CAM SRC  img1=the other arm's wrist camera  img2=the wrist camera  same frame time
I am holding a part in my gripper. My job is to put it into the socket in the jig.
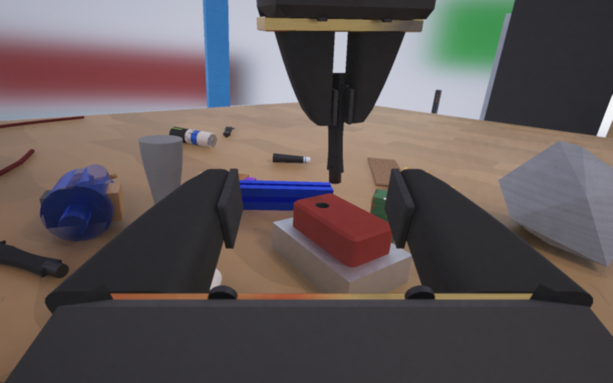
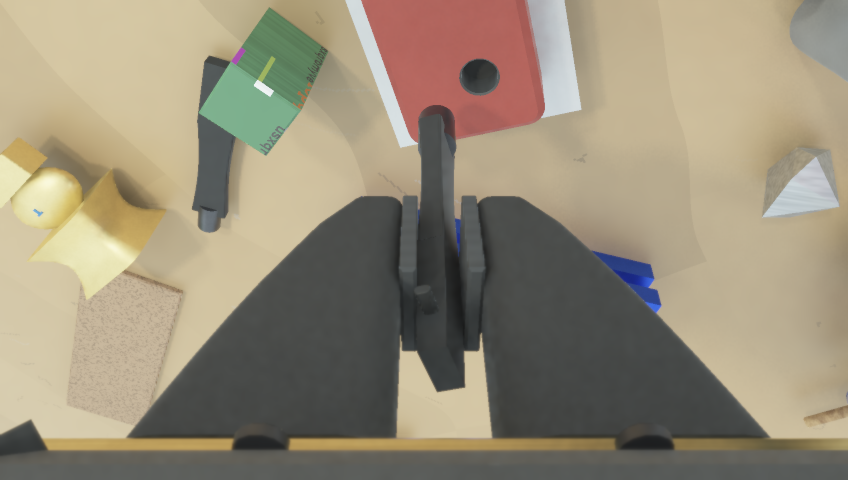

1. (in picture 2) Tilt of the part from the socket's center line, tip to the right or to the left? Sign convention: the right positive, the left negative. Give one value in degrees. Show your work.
Tip at (436, 119)
50 mm back along its center line: (440, 290)
If it were straight, that would be at (413, 284)
The difference has a component of 26.9 px to the right
At about 6.36 px/mm, that's 26.9 / 6.36 = 4.2 mm
Its rear end leans asin(4.2 / 50) = 5° that way, so its tip points to the left
Answer: -5
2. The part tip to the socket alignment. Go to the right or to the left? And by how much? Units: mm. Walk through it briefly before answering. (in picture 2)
Tip at (436, 119), socket at (479, 77)
Gap along the axis ≈ 13.9 mm
Pushed straight in, it lands at (440, 89)
Its miss has a component of 37.5 px to the left
Scale that way ≈ 4.36 px/mm
Offset = 37.5 / 4.36 = 8.6 mm
Answer: right, 8.6 mm
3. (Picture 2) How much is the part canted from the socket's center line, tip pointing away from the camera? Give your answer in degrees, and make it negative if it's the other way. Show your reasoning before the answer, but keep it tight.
Tip at (436, 119)
50 mm back along its center line: (440, 290)
If it were straight, that would be at (413, 284)
The difference has a component of 4.6 px further from the camera
At about 4.46 px/mm, that's 4.6 / 4.46 = 1.0 mm
Its rear end leans asin(1.0 / 50) = 1° that way, so its tip points nearer to the camera
Answer: -1
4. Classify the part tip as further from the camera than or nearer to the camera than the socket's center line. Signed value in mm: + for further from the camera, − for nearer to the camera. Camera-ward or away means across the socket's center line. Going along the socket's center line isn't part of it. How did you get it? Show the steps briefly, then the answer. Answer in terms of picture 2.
Picture 2: tip at (436, 119), socket at (479, 77)
Picture 1: tip at (335, 182), socket at (322, 205)
Let g be the gap along the axis, d the offset away from picture 2's camera, and s the offset to the right in picture 2
s ≈ -8.6 mm
In picture 2 it looks 9.1 mm out along the axis: 0.45 g + 0.89 d + 0.06 s = 9.1
In picture 1 it looks 15.4 mm out along the axis: 0.92 g + 0.37 d - 0.14 s = 15.4
Solving: g = 13.9 mm, d = 3.8 mm
Answer: 3.8
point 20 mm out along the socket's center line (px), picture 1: (325, 175)
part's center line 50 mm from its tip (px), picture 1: (335, 100)
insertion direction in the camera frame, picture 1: [-0.07, 0.93, 0.36]
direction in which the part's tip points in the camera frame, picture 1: [0.02, 0.93, 0.36]
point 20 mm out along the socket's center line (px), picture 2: (477, 123)
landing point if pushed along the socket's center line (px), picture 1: (332, 202)
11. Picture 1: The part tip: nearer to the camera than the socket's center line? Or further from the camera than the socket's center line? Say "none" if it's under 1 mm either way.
further
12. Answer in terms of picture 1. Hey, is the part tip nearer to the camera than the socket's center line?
no
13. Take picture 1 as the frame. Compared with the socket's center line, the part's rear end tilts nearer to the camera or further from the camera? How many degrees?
nearer, 1°
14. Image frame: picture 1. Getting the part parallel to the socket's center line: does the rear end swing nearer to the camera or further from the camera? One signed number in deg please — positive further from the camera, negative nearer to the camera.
1
